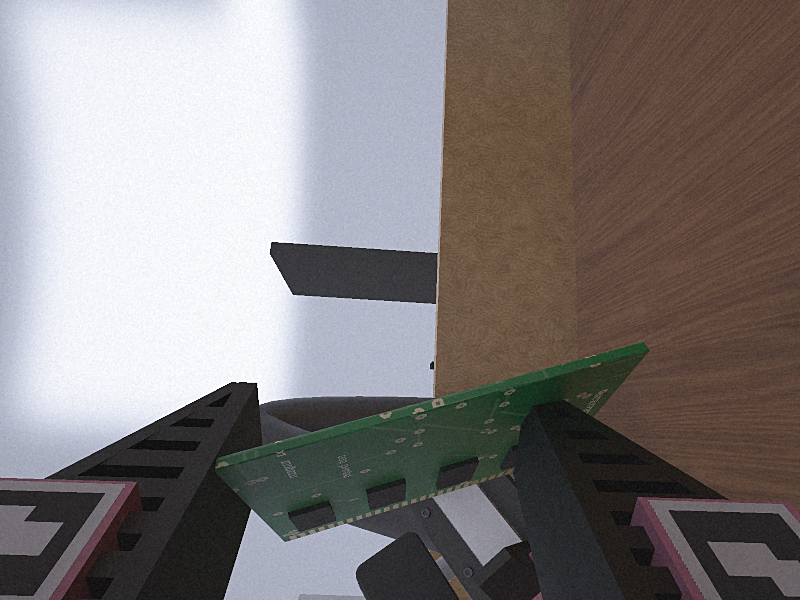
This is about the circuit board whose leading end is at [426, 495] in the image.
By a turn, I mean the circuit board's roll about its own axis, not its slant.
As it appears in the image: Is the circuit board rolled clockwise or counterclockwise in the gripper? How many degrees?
Counterclockwise, 18°
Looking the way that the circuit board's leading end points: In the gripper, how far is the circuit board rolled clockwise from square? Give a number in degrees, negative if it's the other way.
-18
